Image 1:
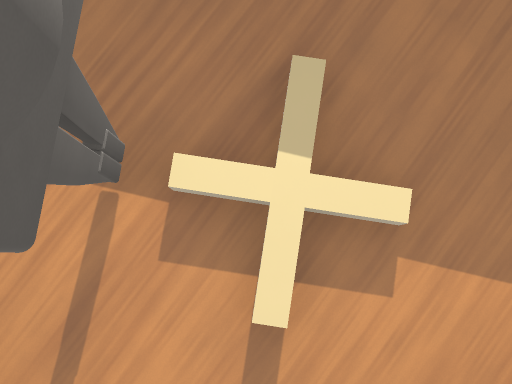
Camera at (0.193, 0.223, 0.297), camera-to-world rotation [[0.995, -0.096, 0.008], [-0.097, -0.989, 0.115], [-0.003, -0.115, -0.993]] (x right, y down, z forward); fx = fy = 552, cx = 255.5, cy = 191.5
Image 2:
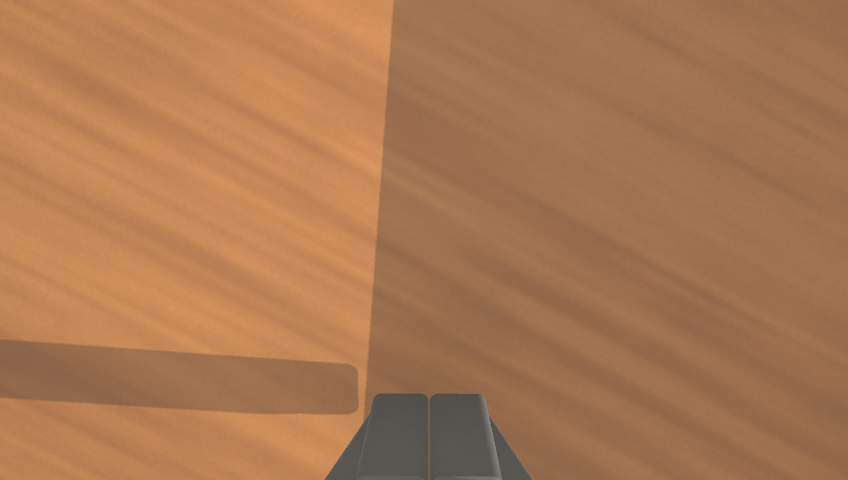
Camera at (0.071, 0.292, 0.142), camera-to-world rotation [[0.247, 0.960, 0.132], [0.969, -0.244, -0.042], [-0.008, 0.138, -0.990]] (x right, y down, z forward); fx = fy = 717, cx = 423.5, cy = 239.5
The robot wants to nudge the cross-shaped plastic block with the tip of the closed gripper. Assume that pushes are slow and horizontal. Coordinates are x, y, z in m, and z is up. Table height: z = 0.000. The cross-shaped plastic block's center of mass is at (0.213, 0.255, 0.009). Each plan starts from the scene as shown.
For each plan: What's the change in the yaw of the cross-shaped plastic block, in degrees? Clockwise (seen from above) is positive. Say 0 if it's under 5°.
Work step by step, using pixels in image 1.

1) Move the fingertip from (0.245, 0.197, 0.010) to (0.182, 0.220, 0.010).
Center of mass: (289, 189)
Path: (362, 297) to (237, 262)
Looking along the push, its line passes 0.043 m left of the center of mass.
Pushing on the left turns it clockwise.
Answer: 26

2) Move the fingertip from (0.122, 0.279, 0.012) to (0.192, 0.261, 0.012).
Center of mass: (289, 189)
Path: (112, 161) to (249, 182)
The line of the push goes through the center of mass.
That leaves almost no lever to turn it.
Answer: 0
